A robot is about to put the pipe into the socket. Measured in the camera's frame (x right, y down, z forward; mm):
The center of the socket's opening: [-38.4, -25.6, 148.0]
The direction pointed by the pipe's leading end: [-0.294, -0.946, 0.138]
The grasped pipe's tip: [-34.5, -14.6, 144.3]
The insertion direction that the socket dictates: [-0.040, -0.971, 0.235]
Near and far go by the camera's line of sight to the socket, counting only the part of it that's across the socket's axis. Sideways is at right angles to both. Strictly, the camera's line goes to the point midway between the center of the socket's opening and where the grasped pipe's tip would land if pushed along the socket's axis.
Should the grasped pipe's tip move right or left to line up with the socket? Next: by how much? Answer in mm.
3.1 mm left
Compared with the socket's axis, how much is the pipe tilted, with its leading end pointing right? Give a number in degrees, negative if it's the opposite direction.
-16
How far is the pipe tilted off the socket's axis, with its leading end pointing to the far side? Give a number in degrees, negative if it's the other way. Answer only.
-1
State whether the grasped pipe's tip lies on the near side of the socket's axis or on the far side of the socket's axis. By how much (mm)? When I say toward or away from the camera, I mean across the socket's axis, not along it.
1.8 mm to the near side
